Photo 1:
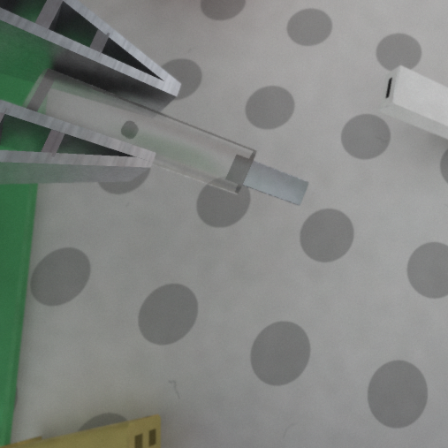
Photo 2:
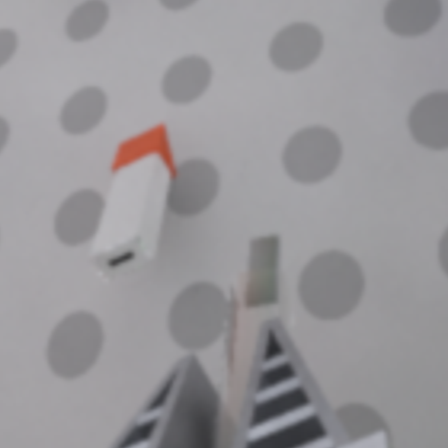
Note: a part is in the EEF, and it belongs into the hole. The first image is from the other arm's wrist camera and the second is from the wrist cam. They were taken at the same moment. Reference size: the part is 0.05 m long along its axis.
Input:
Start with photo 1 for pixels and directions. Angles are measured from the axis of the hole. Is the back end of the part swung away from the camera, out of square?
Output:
Yes
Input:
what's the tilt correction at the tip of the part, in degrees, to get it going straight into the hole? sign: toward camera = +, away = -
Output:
-7°
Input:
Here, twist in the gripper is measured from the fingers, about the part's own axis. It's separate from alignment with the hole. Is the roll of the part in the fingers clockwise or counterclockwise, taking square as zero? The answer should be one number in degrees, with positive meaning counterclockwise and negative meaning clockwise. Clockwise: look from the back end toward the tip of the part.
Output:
-12
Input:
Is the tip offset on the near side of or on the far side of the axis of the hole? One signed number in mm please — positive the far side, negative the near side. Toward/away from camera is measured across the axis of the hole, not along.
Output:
-13
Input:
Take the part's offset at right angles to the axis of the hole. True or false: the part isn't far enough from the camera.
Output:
True
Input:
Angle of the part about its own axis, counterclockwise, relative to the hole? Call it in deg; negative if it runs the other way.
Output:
-13
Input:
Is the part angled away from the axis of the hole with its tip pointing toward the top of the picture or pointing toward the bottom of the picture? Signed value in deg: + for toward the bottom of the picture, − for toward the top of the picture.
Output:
4
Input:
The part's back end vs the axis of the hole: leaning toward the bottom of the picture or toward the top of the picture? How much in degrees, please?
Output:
4° up
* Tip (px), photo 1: (304, 193)
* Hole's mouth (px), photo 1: (388, 87)
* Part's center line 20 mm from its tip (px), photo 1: (210, 159)
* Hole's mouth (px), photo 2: (121, 259)
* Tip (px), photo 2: (265, 239)
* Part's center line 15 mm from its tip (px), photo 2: (261, 299)
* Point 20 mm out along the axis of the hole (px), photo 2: (104, 323)
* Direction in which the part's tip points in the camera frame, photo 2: [0.02, -0.43, 0.90]
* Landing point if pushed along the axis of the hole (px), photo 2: (264, 195)
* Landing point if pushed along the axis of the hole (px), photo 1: (367, 211)
